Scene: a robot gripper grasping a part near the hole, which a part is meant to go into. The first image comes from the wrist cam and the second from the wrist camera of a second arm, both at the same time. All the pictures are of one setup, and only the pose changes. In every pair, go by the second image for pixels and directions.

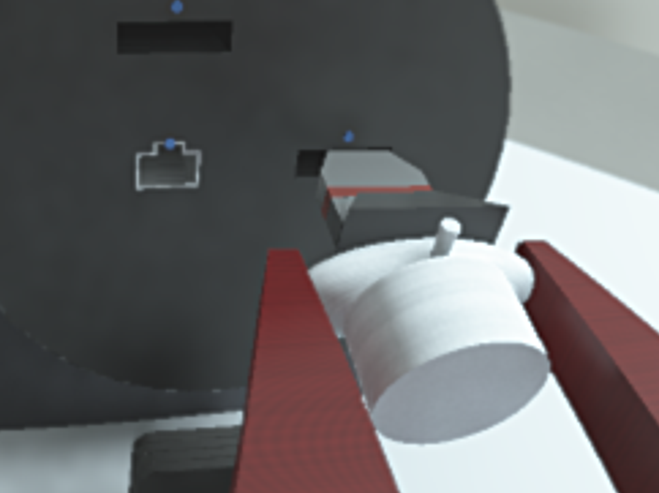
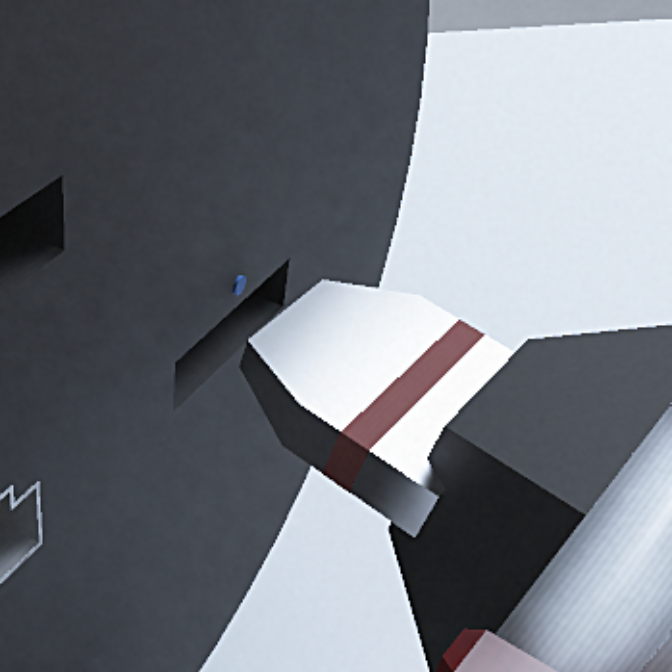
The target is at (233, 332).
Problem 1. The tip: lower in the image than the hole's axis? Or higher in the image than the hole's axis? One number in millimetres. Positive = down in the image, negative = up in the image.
-3

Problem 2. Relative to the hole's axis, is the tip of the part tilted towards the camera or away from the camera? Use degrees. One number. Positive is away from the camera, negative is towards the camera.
-4

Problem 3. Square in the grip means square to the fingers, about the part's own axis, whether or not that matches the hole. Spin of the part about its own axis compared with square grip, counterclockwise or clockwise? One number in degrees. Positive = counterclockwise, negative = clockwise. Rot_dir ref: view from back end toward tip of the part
0

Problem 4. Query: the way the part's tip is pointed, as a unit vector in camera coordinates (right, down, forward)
[-0.74, -0.56, 0.37]

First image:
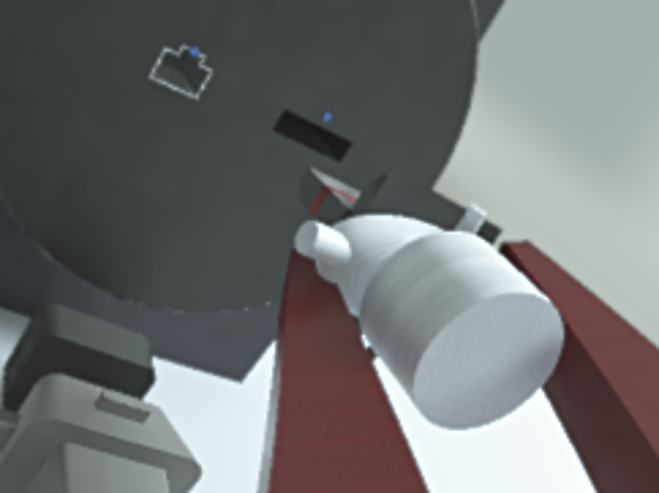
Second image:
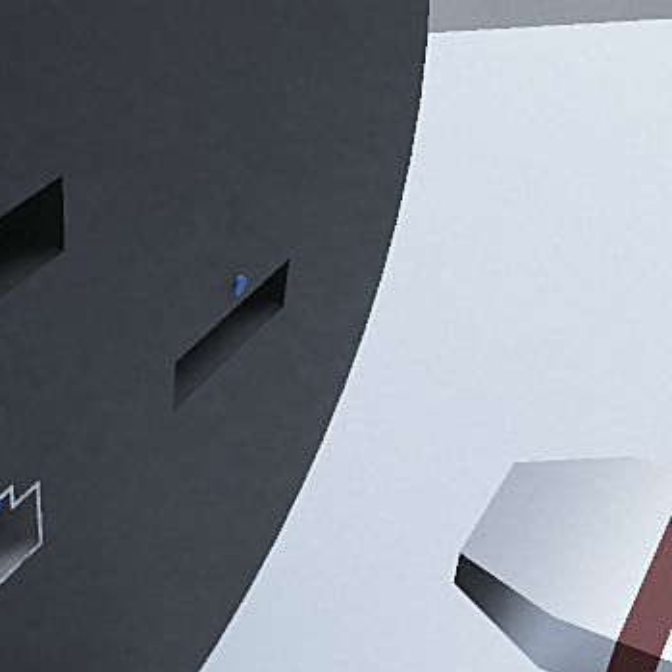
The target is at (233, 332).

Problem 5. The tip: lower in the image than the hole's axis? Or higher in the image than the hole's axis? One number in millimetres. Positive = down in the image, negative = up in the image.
7

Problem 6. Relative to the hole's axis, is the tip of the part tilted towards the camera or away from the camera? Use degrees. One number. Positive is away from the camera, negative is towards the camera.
1

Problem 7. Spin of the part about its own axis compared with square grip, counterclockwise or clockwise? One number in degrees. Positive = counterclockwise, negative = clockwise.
-27

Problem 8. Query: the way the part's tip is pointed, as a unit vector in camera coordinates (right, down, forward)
[-0.81, -0.31, 0.49]

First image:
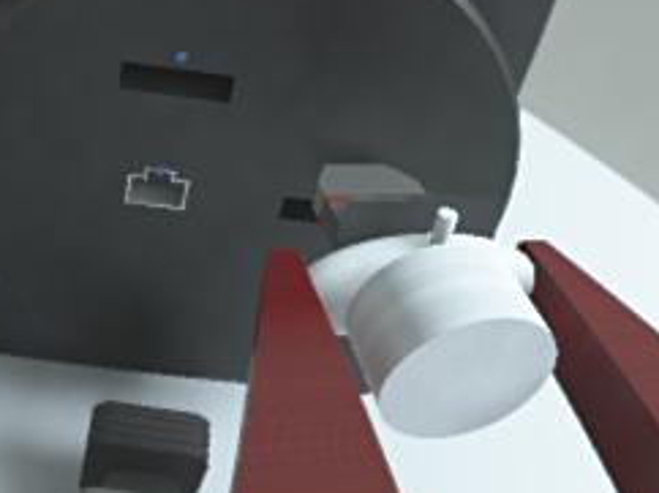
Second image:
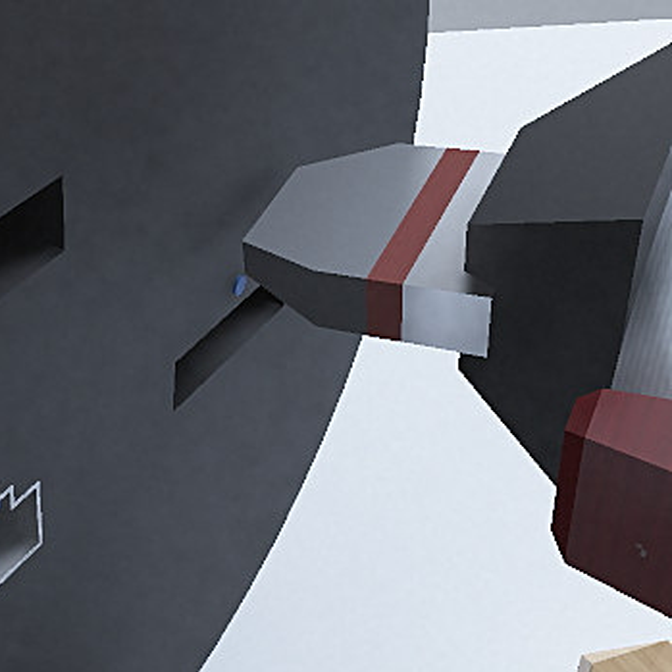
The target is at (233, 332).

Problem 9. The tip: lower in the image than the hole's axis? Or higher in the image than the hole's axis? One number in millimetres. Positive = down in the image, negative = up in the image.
-12

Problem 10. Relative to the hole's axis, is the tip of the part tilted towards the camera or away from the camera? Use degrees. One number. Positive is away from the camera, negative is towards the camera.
-1

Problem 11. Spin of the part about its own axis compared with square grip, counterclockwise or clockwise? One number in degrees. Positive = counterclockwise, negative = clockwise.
0

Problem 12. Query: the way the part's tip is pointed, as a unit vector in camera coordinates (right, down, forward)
[-0.85, -0.22, 0.48]

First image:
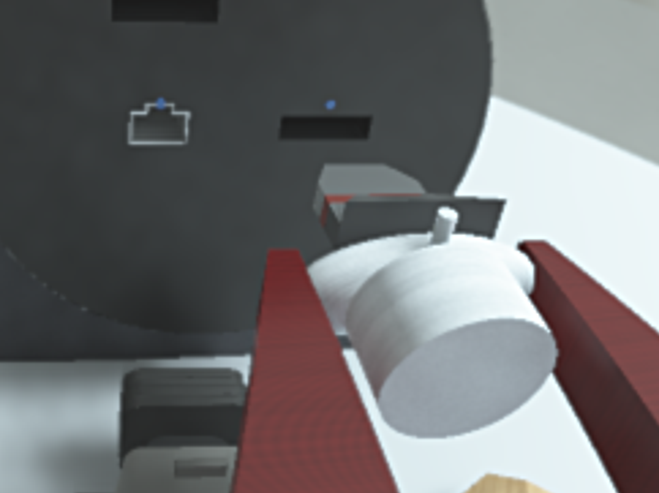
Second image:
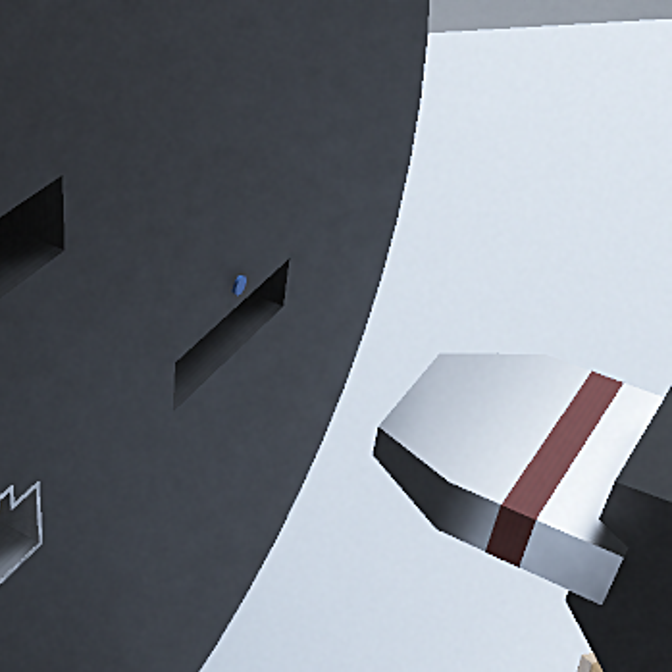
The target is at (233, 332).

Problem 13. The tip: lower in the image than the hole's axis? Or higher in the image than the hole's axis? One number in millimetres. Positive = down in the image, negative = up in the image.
0

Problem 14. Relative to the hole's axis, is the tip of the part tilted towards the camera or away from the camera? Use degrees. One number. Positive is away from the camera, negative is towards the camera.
0

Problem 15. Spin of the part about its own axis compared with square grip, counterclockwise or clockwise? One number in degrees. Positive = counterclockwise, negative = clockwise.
0

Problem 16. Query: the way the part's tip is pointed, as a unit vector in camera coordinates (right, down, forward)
[-0.79, -0.40, 0.47]

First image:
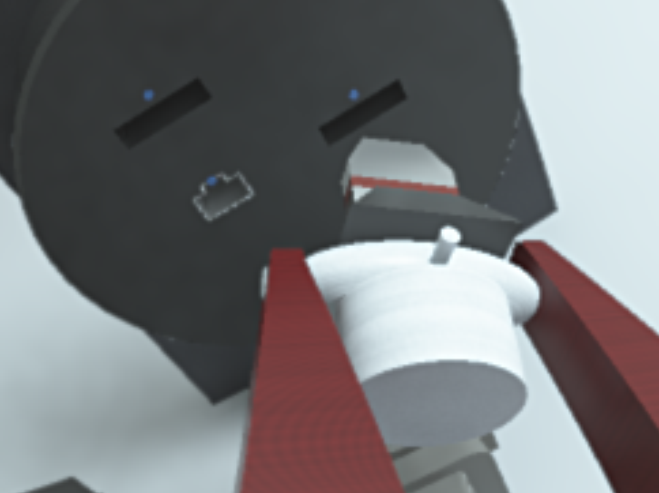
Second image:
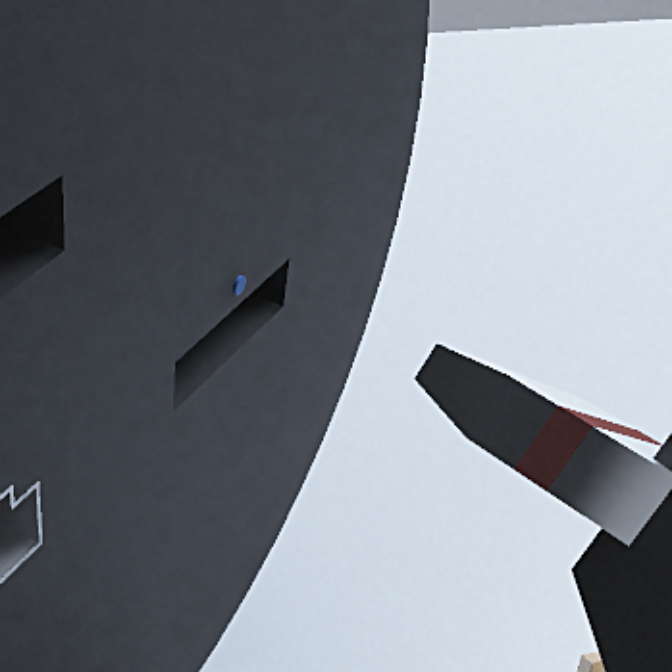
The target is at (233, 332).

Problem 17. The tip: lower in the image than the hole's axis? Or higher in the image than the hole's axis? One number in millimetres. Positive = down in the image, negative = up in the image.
-4

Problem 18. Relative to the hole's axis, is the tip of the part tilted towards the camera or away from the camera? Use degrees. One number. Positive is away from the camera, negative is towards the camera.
11

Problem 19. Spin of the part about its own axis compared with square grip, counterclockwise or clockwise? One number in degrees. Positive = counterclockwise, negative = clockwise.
1

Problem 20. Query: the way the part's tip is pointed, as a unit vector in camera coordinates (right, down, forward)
[-0.60, -0.54, 0.59]

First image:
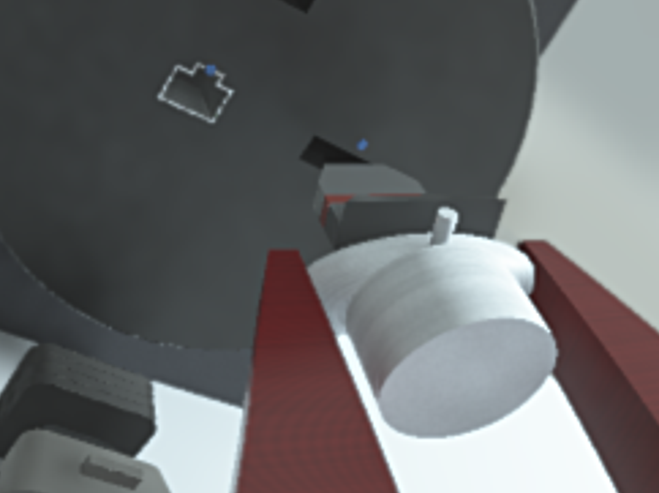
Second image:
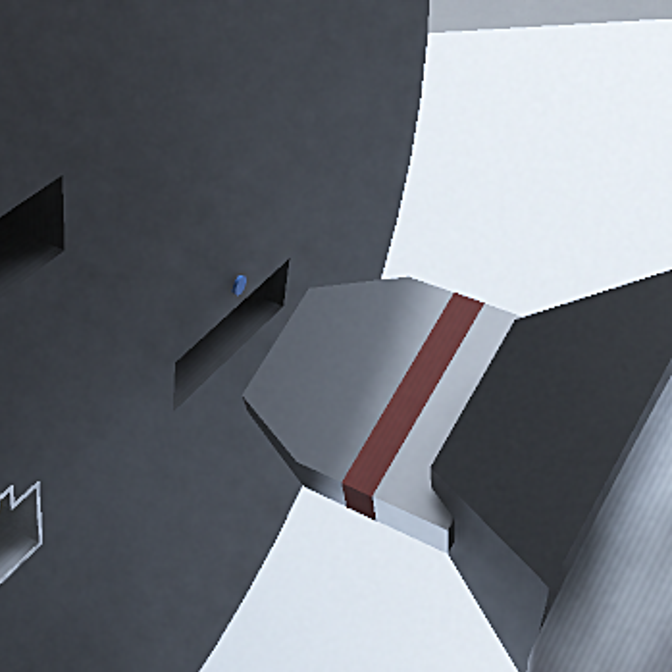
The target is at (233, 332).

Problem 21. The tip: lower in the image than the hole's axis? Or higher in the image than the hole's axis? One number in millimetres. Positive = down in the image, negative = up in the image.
0

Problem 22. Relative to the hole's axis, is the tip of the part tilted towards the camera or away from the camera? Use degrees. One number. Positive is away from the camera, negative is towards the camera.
0

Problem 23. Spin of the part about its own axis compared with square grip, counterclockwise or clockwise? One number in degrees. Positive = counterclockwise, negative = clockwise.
0

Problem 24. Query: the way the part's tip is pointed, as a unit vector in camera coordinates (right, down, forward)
[-0.79, -0.40, 0.47]
